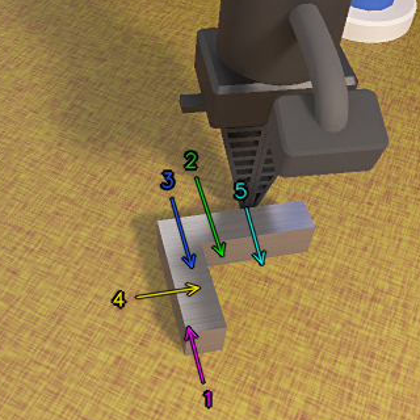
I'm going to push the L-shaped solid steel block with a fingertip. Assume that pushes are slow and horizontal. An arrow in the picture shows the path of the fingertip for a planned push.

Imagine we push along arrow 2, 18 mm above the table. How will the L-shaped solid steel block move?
It slides along with almost no turn.
